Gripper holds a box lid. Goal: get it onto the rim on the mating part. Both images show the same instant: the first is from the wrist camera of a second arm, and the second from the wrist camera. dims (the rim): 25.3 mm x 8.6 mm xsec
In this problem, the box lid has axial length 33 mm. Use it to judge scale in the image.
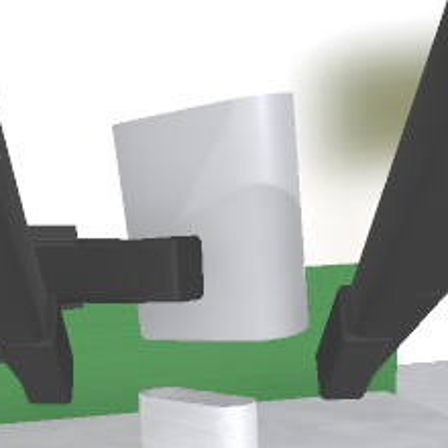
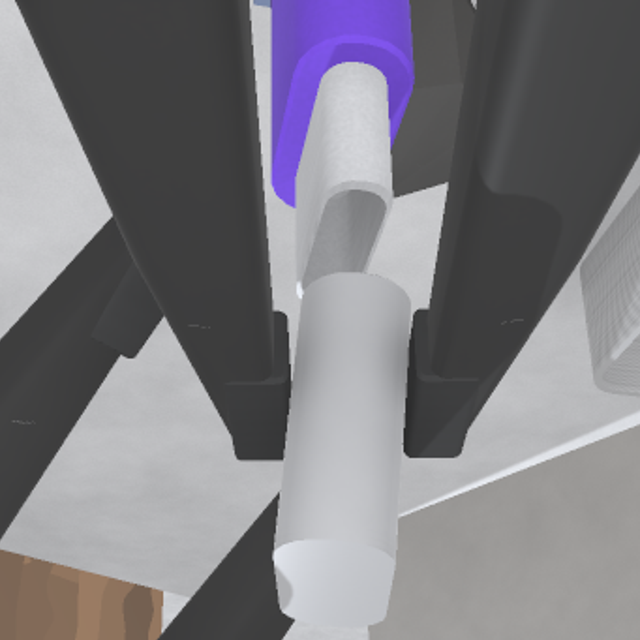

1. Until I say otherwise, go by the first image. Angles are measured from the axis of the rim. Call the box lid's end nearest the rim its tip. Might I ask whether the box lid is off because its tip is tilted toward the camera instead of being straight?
No

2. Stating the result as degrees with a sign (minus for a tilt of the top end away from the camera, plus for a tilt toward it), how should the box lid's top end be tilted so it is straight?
-4°

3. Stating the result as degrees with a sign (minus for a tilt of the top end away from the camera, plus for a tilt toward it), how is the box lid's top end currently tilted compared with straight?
+4°

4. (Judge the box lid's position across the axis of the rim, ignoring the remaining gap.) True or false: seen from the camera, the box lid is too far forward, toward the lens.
True

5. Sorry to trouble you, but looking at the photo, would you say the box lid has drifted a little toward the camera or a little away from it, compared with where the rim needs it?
toward

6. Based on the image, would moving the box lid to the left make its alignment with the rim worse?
No

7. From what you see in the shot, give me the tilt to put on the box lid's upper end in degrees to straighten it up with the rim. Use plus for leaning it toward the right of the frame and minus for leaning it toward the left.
4°

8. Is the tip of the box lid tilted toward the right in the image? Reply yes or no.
yes
